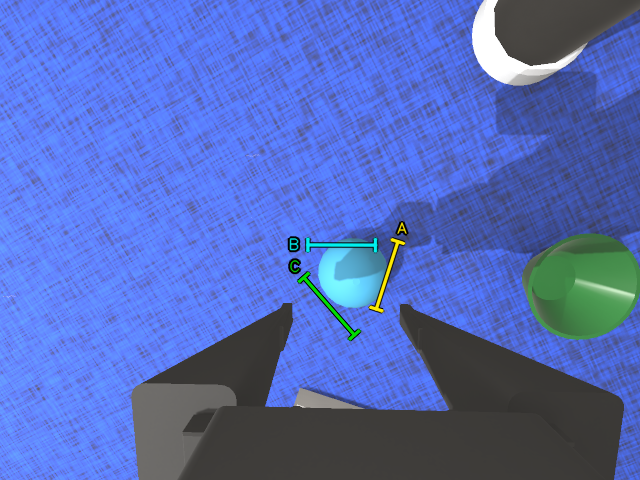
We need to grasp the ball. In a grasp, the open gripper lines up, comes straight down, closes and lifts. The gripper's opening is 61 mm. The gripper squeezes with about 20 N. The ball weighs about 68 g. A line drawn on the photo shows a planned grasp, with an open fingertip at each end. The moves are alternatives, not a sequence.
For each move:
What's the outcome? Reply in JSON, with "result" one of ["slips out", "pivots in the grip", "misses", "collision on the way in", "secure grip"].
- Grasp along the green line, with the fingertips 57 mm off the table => {"result": "misses"}
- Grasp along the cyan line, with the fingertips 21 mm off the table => {"result": "collision on the way in"}
